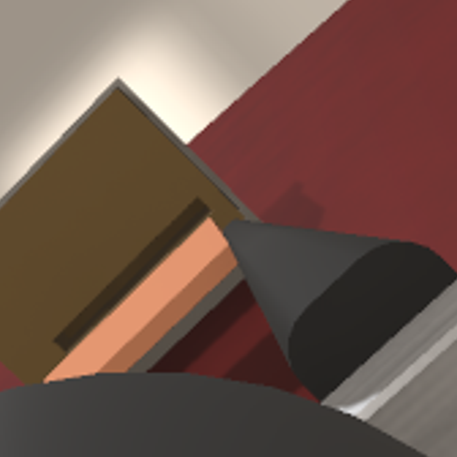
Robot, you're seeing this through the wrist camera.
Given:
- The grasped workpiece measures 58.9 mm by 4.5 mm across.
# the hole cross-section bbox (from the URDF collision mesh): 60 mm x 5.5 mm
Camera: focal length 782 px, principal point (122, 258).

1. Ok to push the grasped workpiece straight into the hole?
Yes. It's lined up and straight, so slide it straight in.
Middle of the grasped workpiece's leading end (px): (131, 305)
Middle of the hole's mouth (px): (130, 277)
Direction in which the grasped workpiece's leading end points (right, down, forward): [0.01, -0.20, 0.98]
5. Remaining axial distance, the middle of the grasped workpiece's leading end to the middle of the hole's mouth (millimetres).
Hard to tell when looking along the axis: roughly 22 to 46 mm. A look from the side would help.
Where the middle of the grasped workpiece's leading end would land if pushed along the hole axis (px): (131, 277)
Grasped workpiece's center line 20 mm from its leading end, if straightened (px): (132, 327)
